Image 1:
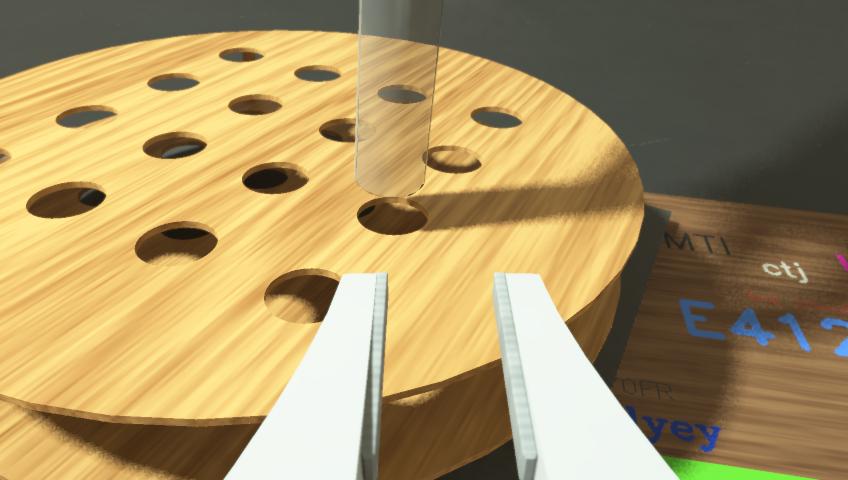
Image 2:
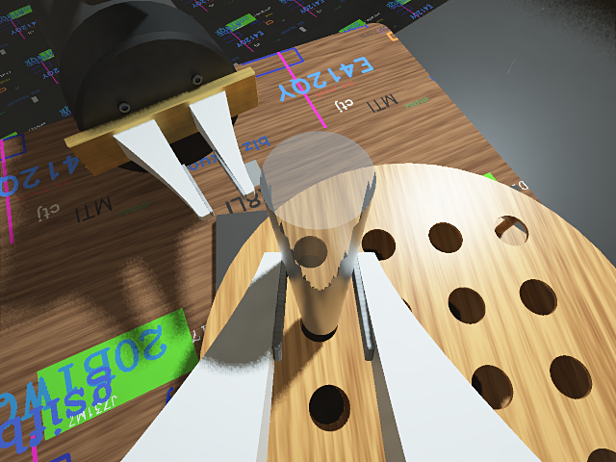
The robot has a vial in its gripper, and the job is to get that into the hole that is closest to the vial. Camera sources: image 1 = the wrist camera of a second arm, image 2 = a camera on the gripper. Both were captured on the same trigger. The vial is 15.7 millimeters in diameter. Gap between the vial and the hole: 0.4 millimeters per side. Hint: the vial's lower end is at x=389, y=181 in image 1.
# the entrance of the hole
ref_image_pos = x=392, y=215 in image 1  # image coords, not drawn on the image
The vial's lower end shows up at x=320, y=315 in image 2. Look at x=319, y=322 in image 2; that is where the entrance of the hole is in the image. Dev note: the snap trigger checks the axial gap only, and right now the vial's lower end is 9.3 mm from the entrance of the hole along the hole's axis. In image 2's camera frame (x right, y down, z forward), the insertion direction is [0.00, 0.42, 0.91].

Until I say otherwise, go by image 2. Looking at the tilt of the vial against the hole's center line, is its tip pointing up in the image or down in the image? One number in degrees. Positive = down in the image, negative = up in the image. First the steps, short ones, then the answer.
Tip at x=320, y=315
50 mm back along its center line: x=319, y=282
If it were straight, that would be at x=327, y=282
The difference has a component of 0.4 px down in the image
At about 3.51 px/mm, that's 0.4 / 3.51 = 0.1 mm
Its tail end leans asin(0.1 / 50) = 0° that way
So: 0
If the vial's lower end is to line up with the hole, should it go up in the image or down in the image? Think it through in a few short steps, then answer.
Tip at x=320, y=315, hole at x=319, y=322
Gap along the axis ≈ 9.3 mm
Pushed straight in, it lands at x=319, y=319
Its miss has a component of 2.6 px up in the image
Scale that way ≈ 2.33 px/mm
Offset = 2.6 / 2.33 = 1.1 mm
So: down
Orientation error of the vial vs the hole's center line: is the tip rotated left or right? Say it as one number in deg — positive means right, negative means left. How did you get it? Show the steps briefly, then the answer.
Tip at x=320, y=315
50 mm back along its center line: x=319, y=282
If it were straight, that would be at x=327, y=282
The difference has a component of 7.0 px left
At about 3.61 px/mm, that's 7.0 / 3.61 = 1.9 mm
Its tail end leans asin(1.9 / 50) = 2° that way, so its tip points right
So: +2
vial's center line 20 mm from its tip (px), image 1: x=395, y=96
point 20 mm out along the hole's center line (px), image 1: x=395, y=136
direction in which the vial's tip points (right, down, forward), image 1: [-0.09, 0.82, 0.57]
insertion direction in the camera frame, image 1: [-0.05, 0.83, 0.56]
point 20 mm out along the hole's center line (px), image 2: x=320, y=313
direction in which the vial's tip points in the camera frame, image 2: [0.04, 0.42, 0.91]
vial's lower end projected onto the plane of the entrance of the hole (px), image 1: x=388, y=216
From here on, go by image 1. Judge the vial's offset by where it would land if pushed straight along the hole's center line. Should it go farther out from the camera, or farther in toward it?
Farther out from the camera, 0.7 mm.
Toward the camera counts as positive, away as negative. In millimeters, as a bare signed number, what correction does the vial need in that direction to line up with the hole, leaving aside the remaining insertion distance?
-0.7
